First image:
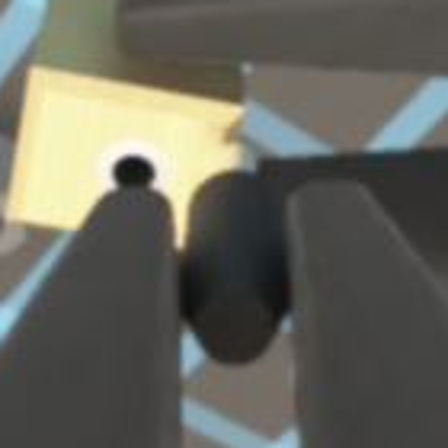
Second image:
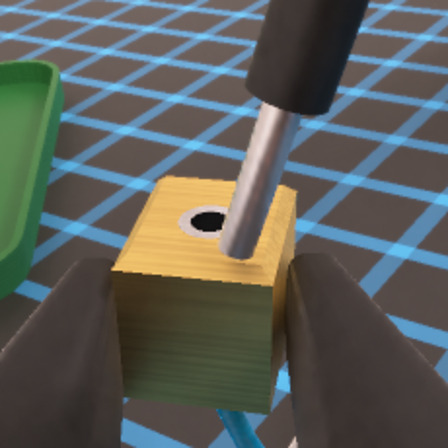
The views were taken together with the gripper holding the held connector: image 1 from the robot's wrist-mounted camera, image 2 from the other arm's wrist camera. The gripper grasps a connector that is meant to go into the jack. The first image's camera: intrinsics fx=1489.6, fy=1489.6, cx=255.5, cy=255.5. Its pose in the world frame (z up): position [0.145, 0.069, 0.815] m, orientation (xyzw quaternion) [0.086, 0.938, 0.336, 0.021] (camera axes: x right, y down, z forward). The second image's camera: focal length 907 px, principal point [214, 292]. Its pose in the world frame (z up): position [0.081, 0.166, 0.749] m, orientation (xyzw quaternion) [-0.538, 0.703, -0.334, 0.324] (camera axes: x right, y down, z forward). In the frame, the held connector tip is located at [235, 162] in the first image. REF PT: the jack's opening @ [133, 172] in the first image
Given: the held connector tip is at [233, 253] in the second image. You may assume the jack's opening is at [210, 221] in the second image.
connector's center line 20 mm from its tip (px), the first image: [234, 223]
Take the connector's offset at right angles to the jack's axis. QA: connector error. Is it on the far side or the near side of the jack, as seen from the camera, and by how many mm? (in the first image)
Near side, 3 mm
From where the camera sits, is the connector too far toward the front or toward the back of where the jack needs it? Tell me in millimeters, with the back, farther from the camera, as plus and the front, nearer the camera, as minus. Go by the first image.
-3 mm
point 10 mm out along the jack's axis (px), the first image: [129, 229]
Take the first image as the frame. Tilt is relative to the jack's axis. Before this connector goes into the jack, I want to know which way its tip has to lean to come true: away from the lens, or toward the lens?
Toward the lens
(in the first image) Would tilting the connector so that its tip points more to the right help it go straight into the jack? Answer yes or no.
no
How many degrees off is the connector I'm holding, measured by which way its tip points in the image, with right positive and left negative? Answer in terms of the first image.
2°
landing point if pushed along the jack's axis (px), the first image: [234, 152]
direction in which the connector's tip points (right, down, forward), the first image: [-0.01, -0.31, 0.95]
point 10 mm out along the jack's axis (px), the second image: [208, 142]
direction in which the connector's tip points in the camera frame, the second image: [-0.27, 0.80, 0.53]
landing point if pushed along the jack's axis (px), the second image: [233, 269]
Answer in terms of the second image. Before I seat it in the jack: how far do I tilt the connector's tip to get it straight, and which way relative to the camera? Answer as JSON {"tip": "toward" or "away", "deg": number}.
{"tip": "away", "deg": 2}
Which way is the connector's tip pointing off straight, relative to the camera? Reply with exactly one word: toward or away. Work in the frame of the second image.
toward
